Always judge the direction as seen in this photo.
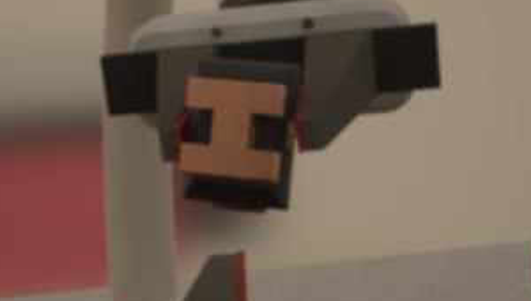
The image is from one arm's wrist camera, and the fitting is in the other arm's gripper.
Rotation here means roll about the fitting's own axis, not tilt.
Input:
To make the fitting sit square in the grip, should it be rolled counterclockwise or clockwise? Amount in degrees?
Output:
Counterclockwise, 10 deg
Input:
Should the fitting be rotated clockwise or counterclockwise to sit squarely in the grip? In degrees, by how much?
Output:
Counterclockwise, 10 deg
